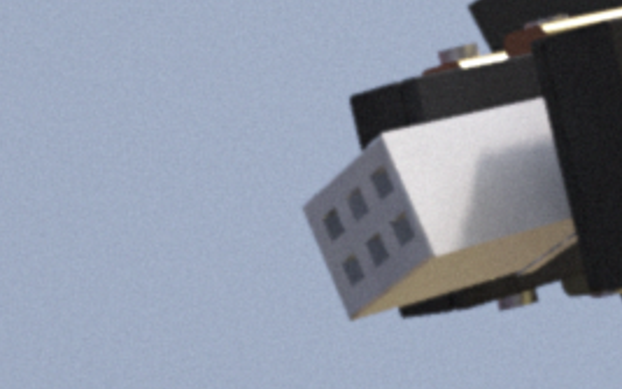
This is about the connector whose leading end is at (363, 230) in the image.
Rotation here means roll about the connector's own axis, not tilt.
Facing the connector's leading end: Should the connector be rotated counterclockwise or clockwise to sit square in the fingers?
Clockwise
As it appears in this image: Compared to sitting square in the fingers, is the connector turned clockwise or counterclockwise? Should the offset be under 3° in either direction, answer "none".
Counterclockwise
